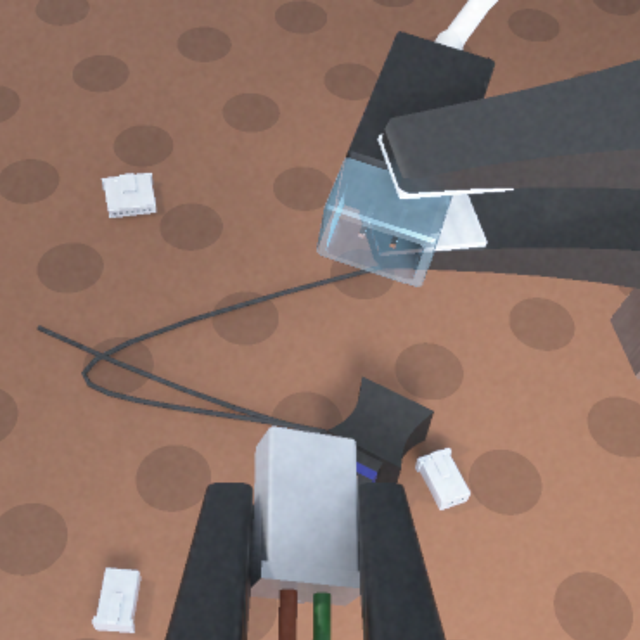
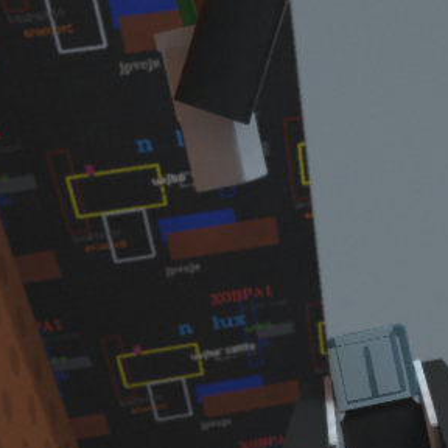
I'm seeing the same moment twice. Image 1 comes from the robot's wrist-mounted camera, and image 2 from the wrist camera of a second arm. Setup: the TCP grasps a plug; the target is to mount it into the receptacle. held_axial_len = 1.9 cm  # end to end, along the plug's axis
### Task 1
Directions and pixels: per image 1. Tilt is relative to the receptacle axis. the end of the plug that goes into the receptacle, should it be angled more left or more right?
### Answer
right
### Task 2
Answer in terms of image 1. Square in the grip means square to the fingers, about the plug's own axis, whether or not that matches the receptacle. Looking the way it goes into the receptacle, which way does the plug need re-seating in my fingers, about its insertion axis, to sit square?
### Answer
Counterclockwise
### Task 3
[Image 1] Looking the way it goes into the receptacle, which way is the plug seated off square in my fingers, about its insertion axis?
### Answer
Clockwise
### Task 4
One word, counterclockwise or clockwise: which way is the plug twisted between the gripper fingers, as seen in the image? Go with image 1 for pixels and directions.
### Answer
clockwise
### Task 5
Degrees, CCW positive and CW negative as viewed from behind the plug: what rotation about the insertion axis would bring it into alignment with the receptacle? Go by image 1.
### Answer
13°
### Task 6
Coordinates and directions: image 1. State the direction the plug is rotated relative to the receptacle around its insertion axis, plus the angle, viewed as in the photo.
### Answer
clockwise, 13°
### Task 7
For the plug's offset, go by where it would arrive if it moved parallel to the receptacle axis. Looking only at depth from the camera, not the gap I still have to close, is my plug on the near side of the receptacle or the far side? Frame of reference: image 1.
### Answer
It's on the far side.
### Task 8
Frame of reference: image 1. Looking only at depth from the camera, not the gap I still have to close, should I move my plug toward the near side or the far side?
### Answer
Toward the near side.
